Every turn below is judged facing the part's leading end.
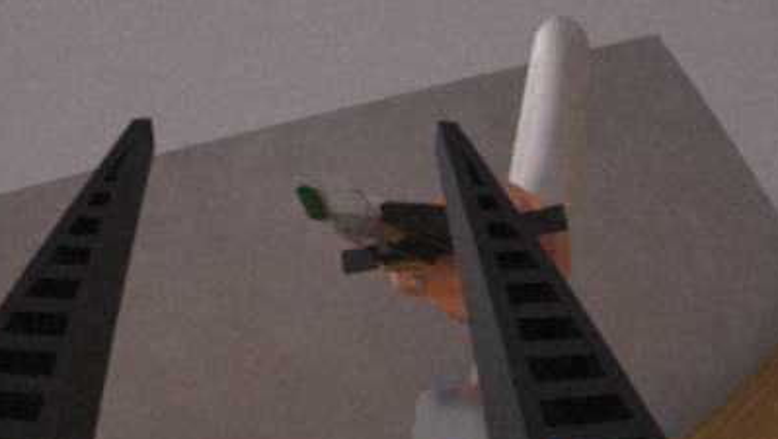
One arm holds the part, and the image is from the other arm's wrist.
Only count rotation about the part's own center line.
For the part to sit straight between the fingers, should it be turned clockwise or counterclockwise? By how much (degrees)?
clockwise, 20.5°
